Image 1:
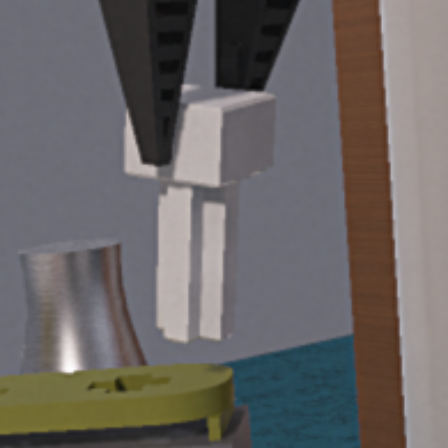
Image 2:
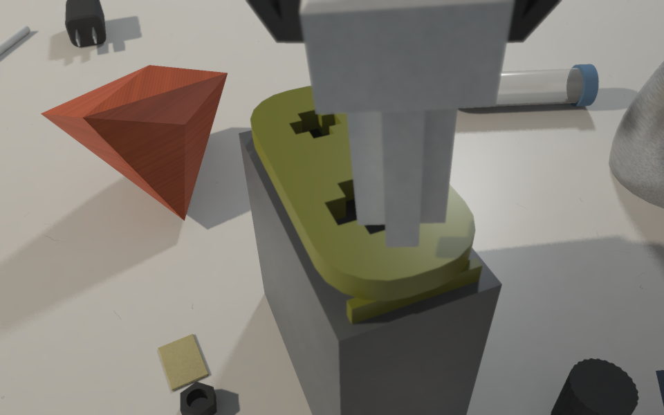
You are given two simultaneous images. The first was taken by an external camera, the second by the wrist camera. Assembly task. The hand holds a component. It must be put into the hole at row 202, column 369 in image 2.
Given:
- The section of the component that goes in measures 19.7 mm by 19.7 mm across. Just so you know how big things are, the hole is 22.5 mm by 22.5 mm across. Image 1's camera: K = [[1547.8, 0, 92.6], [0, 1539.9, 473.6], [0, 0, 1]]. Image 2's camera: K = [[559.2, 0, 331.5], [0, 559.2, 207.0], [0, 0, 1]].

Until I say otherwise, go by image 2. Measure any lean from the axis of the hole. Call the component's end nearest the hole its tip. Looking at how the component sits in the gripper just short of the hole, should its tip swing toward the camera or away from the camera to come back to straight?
Its tip should swing 10° toward the camera.

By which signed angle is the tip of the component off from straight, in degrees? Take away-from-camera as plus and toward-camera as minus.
+10°

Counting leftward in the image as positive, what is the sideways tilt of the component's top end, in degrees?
3°

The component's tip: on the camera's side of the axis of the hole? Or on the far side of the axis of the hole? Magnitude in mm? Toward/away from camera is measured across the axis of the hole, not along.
camera's side, 17.7 mm

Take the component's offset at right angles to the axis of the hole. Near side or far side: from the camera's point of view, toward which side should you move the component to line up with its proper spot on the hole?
Far side

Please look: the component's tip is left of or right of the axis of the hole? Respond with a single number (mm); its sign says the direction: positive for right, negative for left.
7.9

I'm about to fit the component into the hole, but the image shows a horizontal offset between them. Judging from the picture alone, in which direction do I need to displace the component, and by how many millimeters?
Left, 7.9 mm.

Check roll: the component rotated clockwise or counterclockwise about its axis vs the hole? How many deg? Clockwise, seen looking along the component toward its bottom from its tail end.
clockwise, 24 deg

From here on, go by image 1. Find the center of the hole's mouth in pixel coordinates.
(129, 383)

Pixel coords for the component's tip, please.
(194, 333)

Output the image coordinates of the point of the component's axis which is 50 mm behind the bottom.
(200, 148)

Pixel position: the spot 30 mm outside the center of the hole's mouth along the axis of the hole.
(118, 274)

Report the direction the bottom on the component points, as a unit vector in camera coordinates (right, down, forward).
[0.00, 0.92, 0.39]

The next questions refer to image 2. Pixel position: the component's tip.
(400, 214)

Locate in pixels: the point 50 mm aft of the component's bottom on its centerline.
(400, 27)

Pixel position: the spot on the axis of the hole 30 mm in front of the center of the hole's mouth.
(372, 107)

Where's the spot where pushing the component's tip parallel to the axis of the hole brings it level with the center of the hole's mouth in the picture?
(397, 251)

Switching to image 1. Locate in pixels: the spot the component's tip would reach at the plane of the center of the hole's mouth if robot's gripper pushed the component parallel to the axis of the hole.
(199, 379)

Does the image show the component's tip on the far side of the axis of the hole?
no
